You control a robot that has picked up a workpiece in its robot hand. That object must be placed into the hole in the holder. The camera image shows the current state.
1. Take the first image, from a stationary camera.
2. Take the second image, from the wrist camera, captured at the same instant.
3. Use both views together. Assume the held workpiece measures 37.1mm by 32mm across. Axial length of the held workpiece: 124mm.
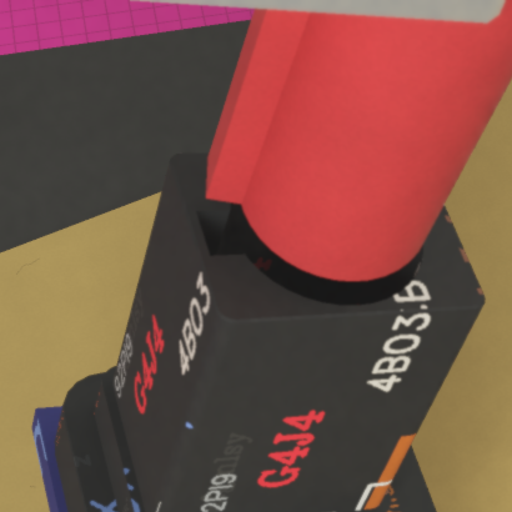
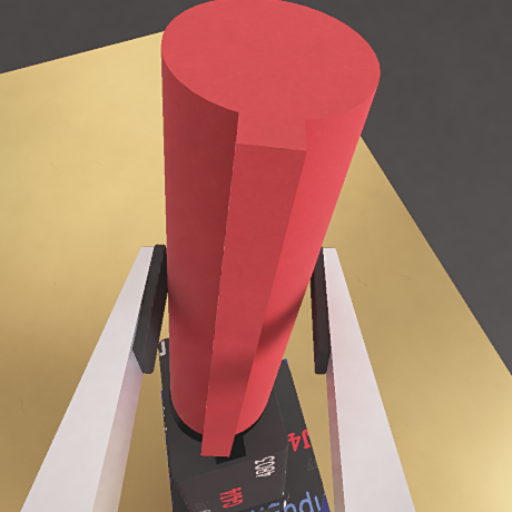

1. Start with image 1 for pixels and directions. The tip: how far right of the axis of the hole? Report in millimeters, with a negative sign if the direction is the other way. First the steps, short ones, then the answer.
Tip at (335, 198), hole at (327, 228)
Gap along the axis ≈ 8.4 mm
Pushed straight in, it lands at (322, 233)
Its miss has a component of 3.8 px left
Scale that way ≈ 6.02 px/mm
Offset = 3.8 / 6.02 = 0.6 mm
Answer: -0.6
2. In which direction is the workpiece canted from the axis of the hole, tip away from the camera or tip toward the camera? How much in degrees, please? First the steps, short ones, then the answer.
Tip at (335, 198)
30 mm back along its center line: (389, 76)
If it were straight, that would be at (388, 57)
The difference has a component of 16.0 px toward the camera
At about 4.2 px/mm, that's 16.0 / 4.2 = 3.8 mm
Its back end leans asin(3.8 / 30) = 7° that way, so its tip points away from the camera
Answer: 7° away
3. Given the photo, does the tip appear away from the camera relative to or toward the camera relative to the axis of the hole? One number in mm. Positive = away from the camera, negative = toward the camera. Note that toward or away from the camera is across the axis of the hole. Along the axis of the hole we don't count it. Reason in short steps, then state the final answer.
Image 1: tip at (335, 198), hole at (327, 228)
Image 2: tip at (220, 383), hole at (219, 390)
Let g be the gap along the axis, d the offset away from image 1's camera, and s the offset to the right in image 1
s ≈ -0.6 mm
In image 1 it looks 5.0 mm out along the axis: 0.72 g + 0.69 d = 5.0
In image 2 it looks 1.0 mm across the axis (right is positive): -0.85 d + 0.53 s = 1.0
Solving: g = 8.4 mm, d = -1.6 mm
Answer: -1.6
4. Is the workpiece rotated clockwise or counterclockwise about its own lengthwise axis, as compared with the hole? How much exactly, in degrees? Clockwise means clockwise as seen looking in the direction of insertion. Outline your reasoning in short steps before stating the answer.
Across its tip, its midline runs from (222, 179) to (444, 216)
Matched to the hole, that would run from (225, 204) to (439, 192)
So it's rolled about 15° clockwise
Answer: 15° clockwise
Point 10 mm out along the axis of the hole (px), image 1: (344, 186)
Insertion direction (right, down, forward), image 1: [-0.27, 0.62, 0.74]
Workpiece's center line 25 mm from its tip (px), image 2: (226, 349)
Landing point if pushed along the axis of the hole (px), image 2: (222, 393)
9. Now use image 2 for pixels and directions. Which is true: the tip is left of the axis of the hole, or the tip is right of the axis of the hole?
Right
